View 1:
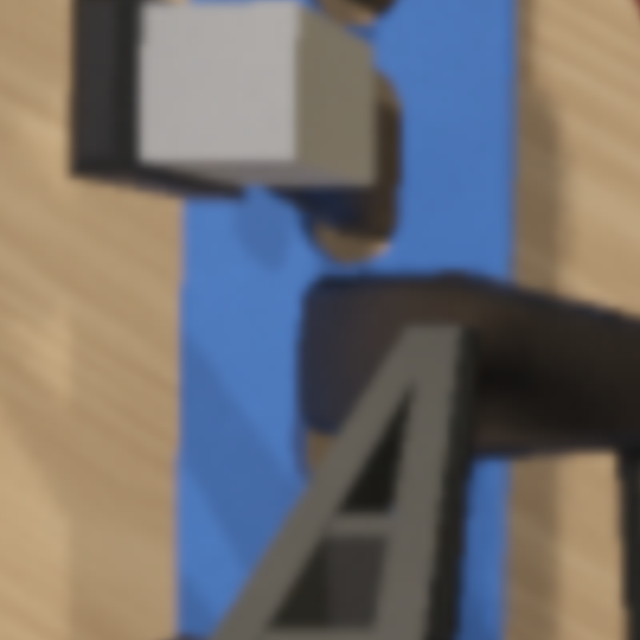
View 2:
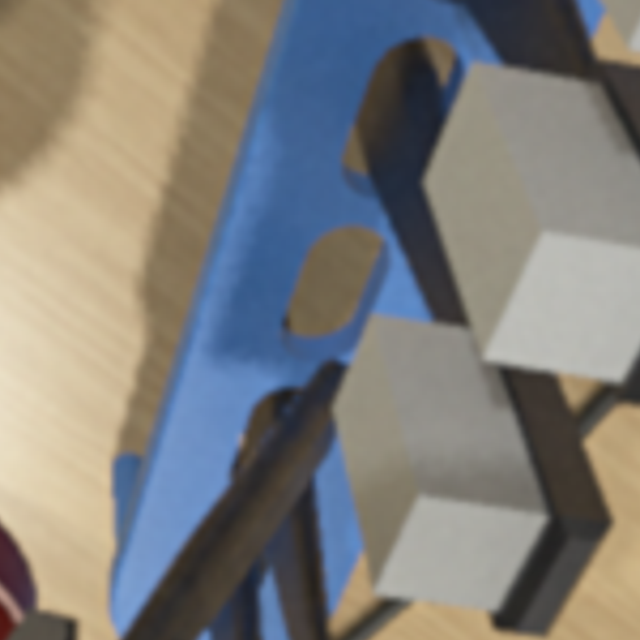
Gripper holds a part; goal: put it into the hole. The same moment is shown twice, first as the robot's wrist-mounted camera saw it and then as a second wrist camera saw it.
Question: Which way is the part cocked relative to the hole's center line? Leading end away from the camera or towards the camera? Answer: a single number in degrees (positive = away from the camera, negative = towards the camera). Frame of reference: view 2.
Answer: 14.7
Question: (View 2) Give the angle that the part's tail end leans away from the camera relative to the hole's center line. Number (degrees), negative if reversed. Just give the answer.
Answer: -14.7
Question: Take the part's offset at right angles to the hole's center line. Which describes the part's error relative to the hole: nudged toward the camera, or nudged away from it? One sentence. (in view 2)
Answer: It's nudged away from the camera.
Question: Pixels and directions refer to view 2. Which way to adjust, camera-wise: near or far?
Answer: Near.
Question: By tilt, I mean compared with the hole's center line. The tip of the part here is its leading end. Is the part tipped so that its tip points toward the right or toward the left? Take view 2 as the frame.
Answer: Its tip points toward the right.
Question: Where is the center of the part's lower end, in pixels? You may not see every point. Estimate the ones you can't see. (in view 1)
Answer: (314, 353)
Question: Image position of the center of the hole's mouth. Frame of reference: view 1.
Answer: (344, 402)
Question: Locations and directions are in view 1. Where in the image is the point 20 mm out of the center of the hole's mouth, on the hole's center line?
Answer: (285, 410)
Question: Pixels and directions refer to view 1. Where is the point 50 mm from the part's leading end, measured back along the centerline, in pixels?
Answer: (533, 373)
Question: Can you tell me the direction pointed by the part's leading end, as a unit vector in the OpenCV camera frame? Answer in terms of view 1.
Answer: [-0.28, -0.01, 0.96]
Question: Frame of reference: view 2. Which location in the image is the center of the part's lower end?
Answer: (336, 393)
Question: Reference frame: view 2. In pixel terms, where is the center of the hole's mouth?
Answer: (334, 297)
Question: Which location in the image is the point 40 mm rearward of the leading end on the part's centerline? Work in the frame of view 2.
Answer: (177, 611)
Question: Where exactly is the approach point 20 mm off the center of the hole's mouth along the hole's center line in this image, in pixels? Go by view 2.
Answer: (362, 415)
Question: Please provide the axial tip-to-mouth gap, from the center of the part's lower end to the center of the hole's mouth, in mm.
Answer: 11 mm
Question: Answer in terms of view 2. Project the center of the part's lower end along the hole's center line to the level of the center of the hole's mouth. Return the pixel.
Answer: (322, 330)
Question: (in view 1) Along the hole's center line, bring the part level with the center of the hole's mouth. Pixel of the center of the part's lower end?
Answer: (345, 352)
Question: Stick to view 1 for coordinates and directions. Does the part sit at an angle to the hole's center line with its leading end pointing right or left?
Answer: left
